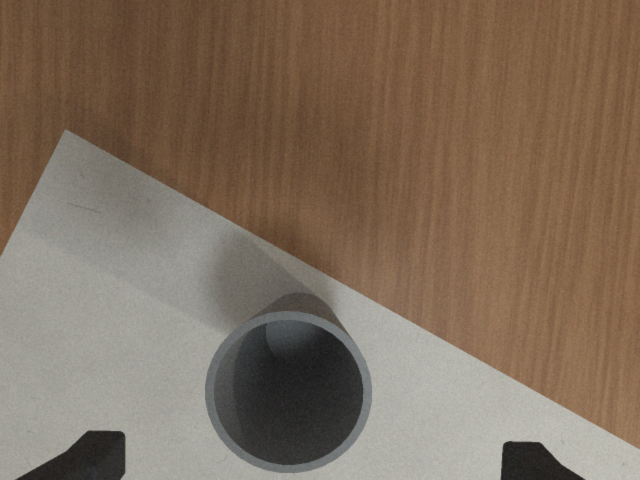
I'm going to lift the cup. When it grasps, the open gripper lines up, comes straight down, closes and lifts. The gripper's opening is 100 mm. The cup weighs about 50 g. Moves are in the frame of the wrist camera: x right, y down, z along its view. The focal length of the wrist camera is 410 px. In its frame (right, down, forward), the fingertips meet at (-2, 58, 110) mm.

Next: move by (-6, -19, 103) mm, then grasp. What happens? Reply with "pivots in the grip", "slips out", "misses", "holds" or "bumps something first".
holds

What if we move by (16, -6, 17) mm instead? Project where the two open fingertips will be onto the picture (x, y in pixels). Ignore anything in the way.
(206, 402) and (529, 411)

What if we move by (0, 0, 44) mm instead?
(182, 391) and (448, 398)

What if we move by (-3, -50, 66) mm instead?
(193, 255) and (426, 262)

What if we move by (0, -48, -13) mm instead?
(100, 276) and (524, 287)

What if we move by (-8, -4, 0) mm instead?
(95, 438) and (470, 448)

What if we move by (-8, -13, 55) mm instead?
(170, 349) and (419, 355)

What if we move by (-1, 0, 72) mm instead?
(200, 368) and (425, 374)

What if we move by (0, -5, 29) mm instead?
(165, 395) and (462, 403)
